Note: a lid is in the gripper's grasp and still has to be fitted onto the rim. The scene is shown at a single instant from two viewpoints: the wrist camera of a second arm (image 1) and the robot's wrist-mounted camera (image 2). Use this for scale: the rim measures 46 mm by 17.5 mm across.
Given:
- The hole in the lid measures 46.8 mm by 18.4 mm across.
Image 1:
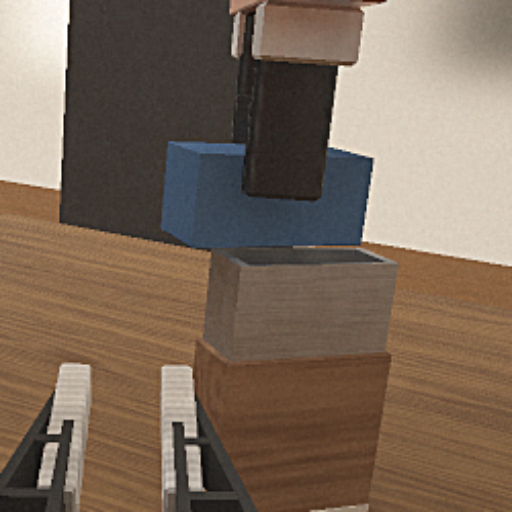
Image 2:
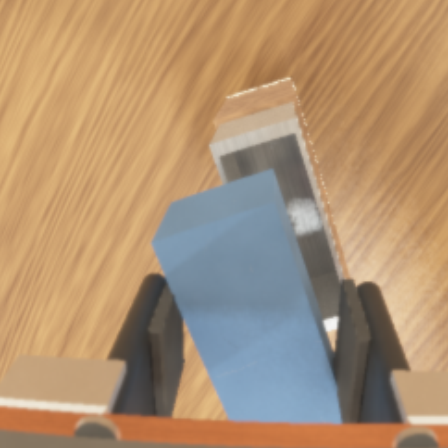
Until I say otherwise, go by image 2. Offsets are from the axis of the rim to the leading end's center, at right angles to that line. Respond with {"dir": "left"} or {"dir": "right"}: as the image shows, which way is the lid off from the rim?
{"dir": "left"}

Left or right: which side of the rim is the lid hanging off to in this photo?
left

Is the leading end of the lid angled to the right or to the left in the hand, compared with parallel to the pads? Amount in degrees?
left, 1°

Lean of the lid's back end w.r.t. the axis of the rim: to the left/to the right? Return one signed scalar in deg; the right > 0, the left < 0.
1

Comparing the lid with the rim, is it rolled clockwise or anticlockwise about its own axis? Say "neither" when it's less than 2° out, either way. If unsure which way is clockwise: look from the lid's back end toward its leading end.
neither

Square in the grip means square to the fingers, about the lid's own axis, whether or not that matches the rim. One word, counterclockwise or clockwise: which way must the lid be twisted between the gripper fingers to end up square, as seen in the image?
clockwise

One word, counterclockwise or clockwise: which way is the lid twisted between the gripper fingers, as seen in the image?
counterclockwise

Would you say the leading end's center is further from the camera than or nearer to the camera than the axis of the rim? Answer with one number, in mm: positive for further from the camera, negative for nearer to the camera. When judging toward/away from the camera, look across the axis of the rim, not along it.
11.2
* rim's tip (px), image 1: (305, 256)
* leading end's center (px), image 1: (260, 237)
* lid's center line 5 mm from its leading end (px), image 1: (262, 218)
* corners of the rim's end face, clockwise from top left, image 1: (211, 249), (360, 247), (398, 263), (240, 266)
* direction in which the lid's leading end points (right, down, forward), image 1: [-0.08, 0.96, 0.28]
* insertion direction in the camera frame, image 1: [-0.07, 0.96, 0.27]
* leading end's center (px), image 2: (262, 295)
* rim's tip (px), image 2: (287, 238)
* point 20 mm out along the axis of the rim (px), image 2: (289, 277)
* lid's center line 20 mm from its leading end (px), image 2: (262, 343)
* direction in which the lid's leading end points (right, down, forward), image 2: [-0.06, -0.42, 0.90]
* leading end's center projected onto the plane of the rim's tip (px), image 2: (262, 289)
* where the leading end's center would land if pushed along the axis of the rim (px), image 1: (259, 249)
